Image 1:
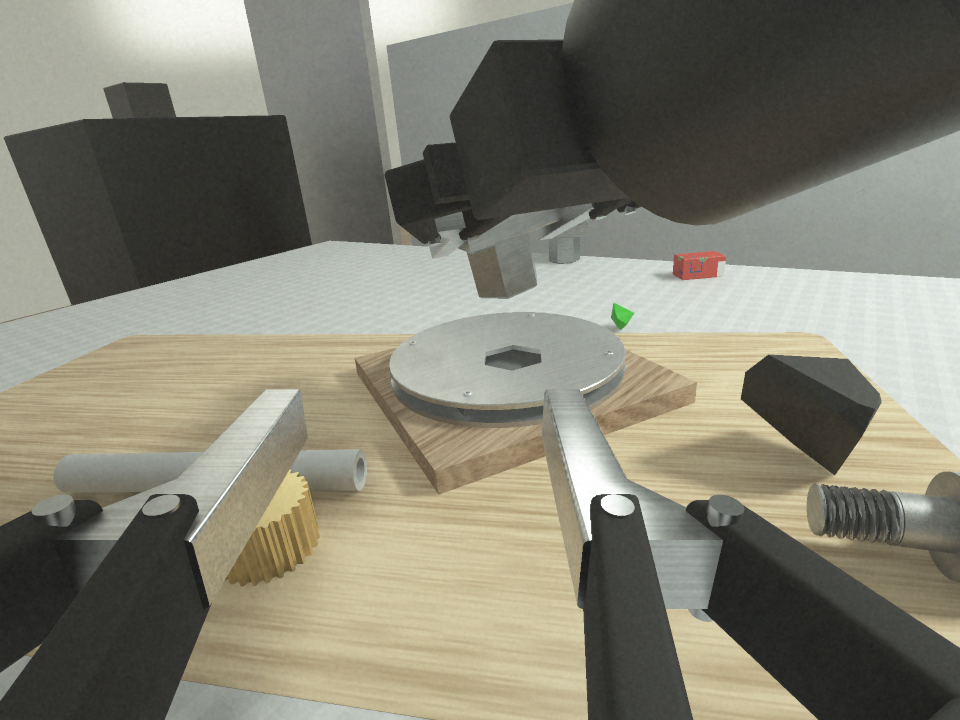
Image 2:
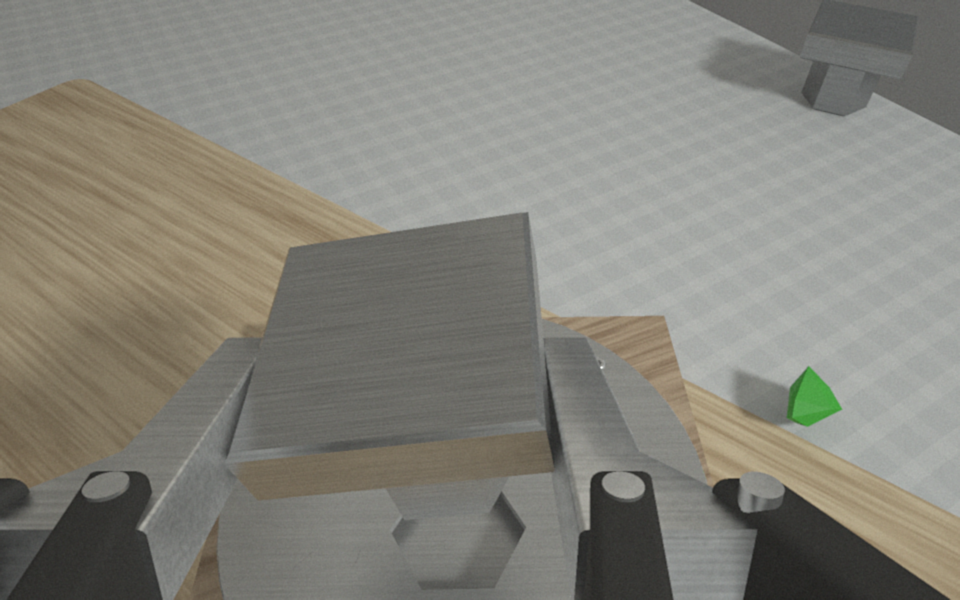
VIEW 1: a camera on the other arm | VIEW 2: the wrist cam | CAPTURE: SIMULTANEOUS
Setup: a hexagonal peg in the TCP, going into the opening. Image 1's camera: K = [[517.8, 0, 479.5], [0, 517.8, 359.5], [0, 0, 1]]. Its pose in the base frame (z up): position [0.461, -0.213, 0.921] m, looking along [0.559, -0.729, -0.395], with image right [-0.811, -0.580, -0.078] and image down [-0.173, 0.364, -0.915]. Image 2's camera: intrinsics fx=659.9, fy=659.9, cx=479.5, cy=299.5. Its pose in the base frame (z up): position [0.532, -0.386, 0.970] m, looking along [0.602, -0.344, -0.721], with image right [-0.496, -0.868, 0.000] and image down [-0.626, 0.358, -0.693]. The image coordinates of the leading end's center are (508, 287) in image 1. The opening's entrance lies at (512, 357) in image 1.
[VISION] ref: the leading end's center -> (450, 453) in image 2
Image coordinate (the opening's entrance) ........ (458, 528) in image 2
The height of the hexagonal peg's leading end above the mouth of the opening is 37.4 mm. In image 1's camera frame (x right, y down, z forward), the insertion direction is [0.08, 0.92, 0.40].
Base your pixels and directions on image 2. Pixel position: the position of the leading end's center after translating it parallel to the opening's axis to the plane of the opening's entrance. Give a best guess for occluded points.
(455, 534)

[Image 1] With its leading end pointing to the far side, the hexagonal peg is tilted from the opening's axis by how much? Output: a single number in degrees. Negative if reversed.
5

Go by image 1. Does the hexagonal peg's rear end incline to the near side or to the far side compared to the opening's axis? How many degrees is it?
5° to the near side

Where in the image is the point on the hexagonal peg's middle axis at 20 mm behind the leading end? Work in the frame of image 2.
(425, 396)

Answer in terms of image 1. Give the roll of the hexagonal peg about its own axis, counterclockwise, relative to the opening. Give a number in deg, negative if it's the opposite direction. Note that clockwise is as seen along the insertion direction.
-1

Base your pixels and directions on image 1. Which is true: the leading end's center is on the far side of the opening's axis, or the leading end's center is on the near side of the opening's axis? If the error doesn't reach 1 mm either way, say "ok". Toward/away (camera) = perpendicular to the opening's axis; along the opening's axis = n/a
Near side

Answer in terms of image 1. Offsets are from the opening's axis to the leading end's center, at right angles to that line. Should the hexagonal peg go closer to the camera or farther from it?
Farther

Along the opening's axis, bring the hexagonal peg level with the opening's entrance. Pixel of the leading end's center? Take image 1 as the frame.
(512, 358)

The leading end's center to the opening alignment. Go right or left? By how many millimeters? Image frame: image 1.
0 mm

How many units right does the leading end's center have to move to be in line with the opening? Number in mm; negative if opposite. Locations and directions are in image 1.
0

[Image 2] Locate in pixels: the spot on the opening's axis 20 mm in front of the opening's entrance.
(456, 488)

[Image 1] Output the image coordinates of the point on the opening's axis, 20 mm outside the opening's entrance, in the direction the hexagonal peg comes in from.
(510, 320)

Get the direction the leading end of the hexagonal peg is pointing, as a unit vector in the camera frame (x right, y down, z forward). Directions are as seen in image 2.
[0.19, 0.68, 0.71]

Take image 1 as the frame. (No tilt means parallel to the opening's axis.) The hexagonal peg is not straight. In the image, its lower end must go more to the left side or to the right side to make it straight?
left

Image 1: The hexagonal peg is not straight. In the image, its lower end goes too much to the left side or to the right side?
right

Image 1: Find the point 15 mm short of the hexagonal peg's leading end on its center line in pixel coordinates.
(501, 257)
